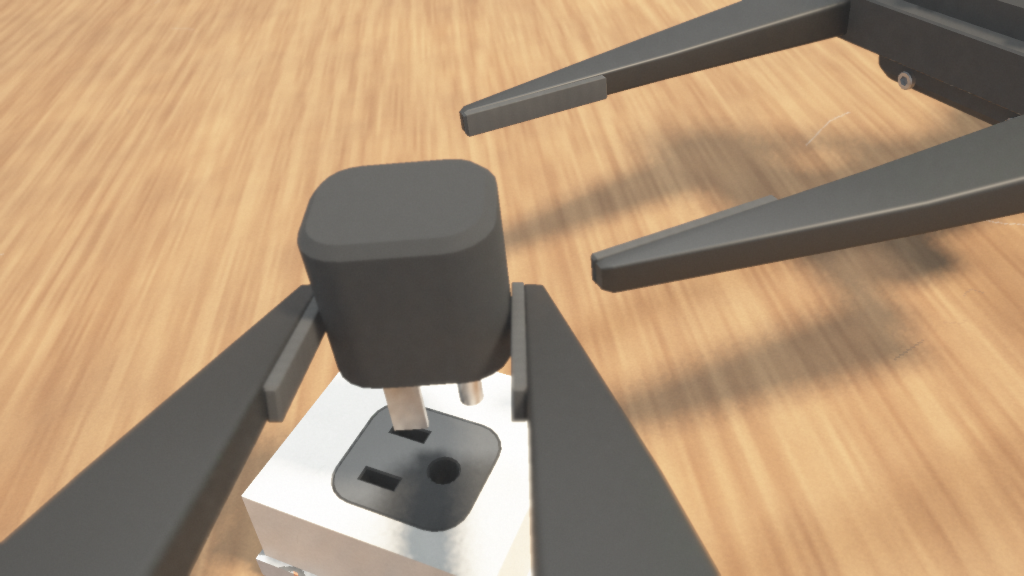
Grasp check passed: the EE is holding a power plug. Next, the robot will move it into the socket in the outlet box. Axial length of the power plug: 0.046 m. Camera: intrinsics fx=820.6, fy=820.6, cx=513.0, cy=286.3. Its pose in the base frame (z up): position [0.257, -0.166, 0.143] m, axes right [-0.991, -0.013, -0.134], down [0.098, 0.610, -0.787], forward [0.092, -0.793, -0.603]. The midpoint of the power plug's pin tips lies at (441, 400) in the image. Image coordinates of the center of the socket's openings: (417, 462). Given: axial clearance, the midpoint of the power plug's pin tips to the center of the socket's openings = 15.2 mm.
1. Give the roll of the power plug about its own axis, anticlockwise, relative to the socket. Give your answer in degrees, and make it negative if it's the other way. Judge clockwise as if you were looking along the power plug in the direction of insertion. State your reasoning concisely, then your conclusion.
Across its tip, its midline runs from (399, 403) to (483, 397)
Matched to the socket, that would run from (404, 390) to (480, 410)
So it's rolled about 22° anticlockwise
=> 22
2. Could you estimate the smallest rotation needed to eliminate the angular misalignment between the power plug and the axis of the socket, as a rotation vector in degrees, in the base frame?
[0, -3, 0]
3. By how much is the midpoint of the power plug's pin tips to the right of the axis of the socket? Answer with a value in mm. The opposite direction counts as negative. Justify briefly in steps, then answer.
Tip at (441, 400), socket at (417, 462)
Gap along the axis ≈ 15.2 mm
Pushed straight in, it lands at (448, 450)
Its miss has a component of 31.8 px to the right
Scale that way ≈ 4.97 px/mm
Offset = 31.8 / 4.97 = 6.4 mm
=> 6.4
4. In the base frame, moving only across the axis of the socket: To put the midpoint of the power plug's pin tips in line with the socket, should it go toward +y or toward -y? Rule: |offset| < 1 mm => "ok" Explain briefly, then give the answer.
Move to the right ≈ -6.4 mm, along [-0.97, -0.20, -0.09]
Move further from the camera ≈ -1.5 mm, along [0.20, -0.98, 0.06]
y: -6.4 × -0.2 + -1.5 × -0.98 = 2.8 mm
=> +y
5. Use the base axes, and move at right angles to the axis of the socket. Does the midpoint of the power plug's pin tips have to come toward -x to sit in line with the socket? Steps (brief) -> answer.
Move to the right ≈ -6.4 mm, along [-0.97, -0.20, -0.09]
Move further from the camera ≈ -1.5 mm, along [0.20, -0.98, 0.06]
x: -6.4 × -0.97 + -1.5 × 0.2 = 5.9 mm
=> No
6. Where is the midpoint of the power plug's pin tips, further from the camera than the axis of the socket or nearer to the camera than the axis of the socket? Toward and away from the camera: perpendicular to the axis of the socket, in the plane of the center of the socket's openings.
Further
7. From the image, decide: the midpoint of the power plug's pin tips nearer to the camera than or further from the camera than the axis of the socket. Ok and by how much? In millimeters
Further, 1.5 mm
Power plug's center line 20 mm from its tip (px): (424, 323)
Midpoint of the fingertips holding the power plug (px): (423, 296)
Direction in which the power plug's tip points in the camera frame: [0.09, 0.76, 0.64]
